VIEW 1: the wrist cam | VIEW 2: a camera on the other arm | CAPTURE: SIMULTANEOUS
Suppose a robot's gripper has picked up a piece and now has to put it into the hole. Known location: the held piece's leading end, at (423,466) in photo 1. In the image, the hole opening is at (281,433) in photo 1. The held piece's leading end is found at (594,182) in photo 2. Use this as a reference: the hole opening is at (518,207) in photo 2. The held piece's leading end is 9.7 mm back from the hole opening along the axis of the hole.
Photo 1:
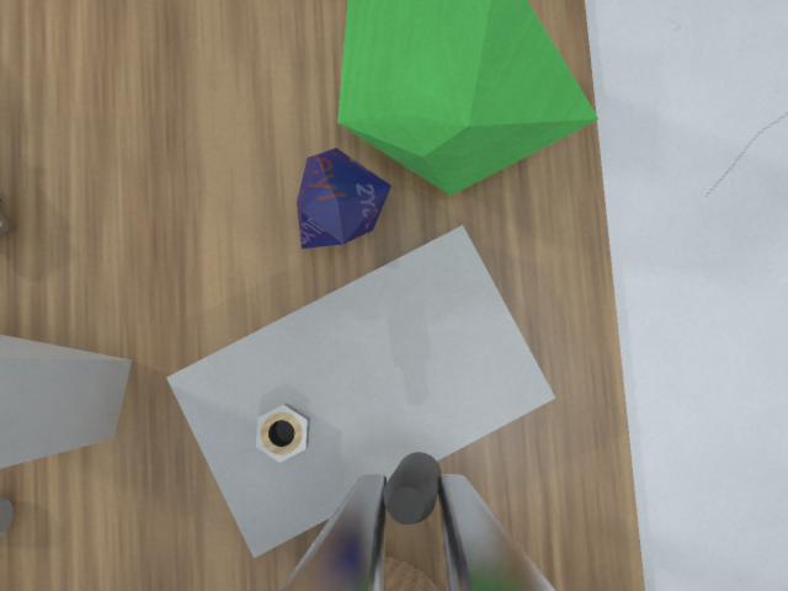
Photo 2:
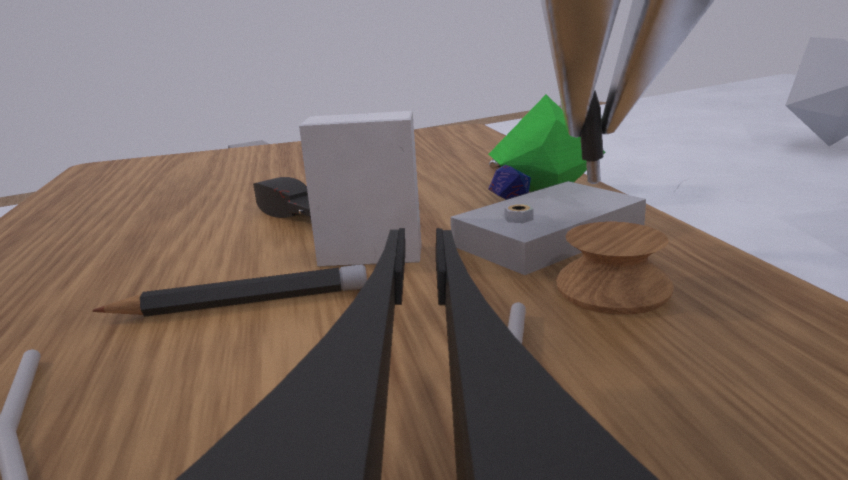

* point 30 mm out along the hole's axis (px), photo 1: (255,449)
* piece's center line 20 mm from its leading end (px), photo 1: (415,483)
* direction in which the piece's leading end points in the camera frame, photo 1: [0.11, 0.08, 0.99]
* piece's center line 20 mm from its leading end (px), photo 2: (591,136)
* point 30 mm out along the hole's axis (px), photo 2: (518,139)
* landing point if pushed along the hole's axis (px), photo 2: (593,204)
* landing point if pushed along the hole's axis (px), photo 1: (421,459)
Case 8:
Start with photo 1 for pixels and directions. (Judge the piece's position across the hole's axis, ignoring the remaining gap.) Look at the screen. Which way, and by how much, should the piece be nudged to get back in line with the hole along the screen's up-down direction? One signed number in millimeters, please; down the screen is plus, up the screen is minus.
-6 mm
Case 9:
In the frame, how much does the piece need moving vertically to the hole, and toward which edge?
6 mm, toward the top edge
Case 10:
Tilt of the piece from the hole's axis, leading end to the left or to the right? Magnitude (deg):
right, 6°
